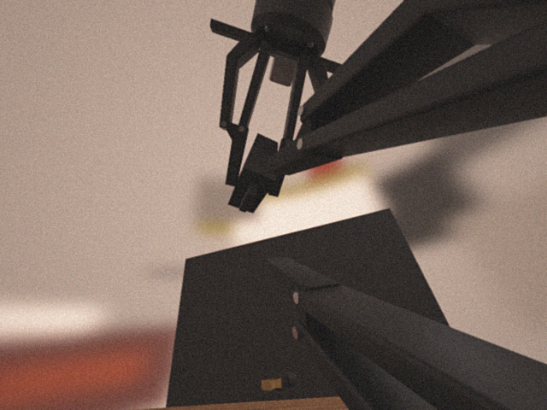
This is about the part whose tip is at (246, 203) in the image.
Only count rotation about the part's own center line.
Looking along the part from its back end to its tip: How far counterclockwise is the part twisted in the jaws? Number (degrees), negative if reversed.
+10
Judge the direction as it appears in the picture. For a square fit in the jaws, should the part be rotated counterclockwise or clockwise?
counterclockwise
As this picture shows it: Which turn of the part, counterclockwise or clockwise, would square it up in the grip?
counterclockwise
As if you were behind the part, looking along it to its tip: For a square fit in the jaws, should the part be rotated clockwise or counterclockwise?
clockwise
